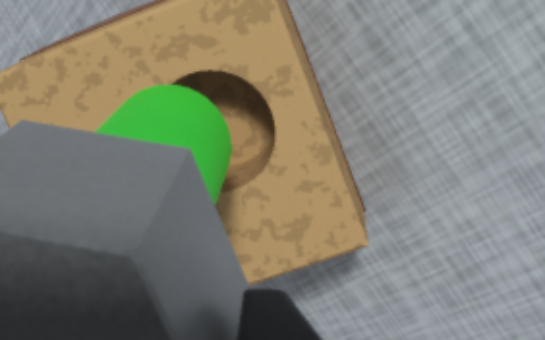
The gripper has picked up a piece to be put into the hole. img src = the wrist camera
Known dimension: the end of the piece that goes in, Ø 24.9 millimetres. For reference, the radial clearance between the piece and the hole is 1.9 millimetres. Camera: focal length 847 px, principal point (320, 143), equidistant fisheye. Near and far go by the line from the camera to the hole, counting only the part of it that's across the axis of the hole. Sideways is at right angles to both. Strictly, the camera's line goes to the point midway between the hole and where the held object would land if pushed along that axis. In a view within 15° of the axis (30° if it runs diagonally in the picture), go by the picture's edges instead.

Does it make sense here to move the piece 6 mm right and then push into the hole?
Yes. It's already straight, so go ahead.
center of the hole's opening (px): (212, 132)
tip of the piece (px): (169, 146)
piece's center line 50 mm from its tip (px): (110, 241)
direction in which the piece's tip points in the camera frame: [0.00, -0.27, 0.96]
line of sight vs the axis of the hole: 16°
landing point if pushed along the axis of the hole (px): (187, 117)
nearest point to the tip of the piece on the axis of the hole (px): (197, 163)
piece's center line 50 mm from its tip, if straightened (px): (110, 241)
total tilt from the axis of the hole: 0°
